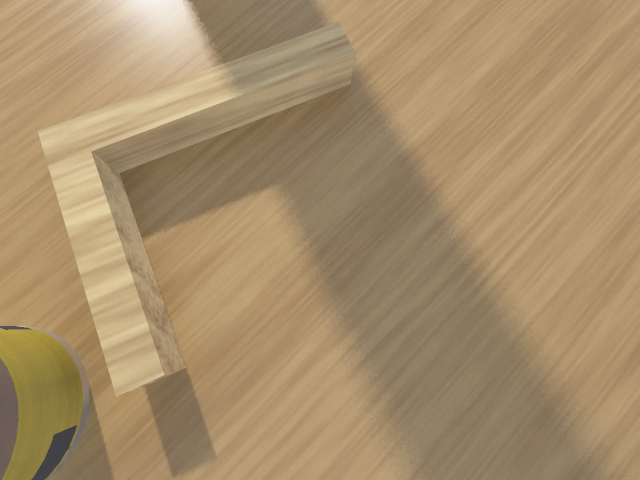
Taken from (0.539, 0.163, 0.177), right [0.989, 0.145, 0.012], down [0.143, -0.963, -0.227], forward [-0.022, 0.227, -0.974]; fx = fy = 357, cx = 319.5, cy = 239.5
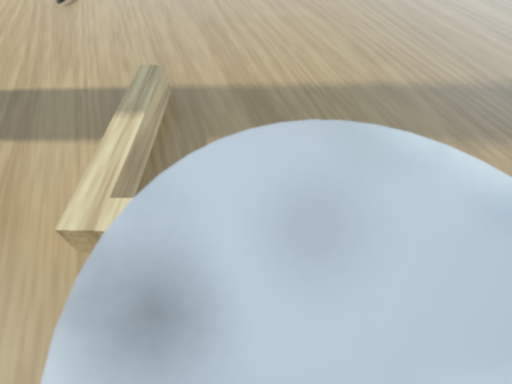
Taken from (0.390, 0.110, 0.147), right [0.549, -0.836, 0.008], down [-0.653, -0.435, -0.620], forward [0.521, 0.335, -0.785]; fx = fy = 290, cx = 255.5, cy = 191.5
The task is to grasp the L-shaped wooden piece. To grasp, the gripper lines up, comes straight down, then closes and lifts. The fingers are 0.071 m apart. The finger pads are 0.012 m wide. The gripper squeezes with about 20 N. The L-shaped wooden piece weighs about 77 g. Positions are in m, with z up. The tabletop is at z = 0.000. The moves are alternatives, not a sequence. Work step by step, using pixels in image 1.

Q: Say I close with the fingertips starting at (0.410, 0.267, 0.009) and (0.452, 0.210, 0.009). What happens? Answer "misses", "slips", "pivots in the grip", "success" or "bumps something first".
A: Open fingertips: (105, 88) and (155, 200)
Their height above the table: 0.009 m
Way in: clear.
The fingers overlap it by 0.015 m from their tips.
Width at the pads: 0.020 m
Once gripped, the pads press on it head-on.
Weight: about 77 g
Center of mass: (174, 167), 0.032 m horizontally from the middle of where it's gripped
The pads can hold that.
Answer: success

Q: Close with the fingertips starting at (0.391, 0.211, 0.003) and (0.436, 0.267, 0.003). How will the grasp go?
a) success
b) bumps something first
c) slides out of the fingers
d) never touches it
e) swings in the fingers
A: Open fingertips: (45, 185) and (156, 102)
Their height above the table: 0.003 m
Way in: clear.
The fingers overlap it by 0.021 m from their tips.
They meet a corner or a slope.
That's too steep for friction to hold.
Answer: c

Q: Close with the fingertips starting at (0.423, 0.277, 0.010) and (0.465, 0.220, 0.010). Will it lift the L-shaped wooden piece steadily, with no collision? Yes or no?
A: Open fingertips: (131, 74) and (183, 184)
Their height above the table: 0.010 m
Way in: clear.
The fingers overlap it by 0.014 m from their tips.
Width at the pads: 0.020 m
Once gripped, the pads press on it head-on.
Weight: about 77 g
Center of mass: (174, 167), 0.026 m horizontally from the middle of where it's gripped
The pads can hold that.
Answer: Yes

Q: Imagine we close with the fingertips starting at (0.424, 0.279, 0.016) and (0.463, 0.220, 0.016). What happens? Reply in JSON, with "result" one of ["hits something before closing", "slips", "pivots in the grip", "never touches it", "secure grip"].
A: Open fingertips: (129, 62) and (176, 178)
Their height above the table: 0.016 m
Way in: clear.
The fingers overlap it by 0.008 m from their tips.
Width at the pads: 0.019 m
Once gripped, the pads press on it head-on.
Weight: about 77 g
Center of mass: (174, 167), 0.026 m horizontally from the middle of where it's gripped
The pads can hold that.
Answer: {"result": "secure grip"}
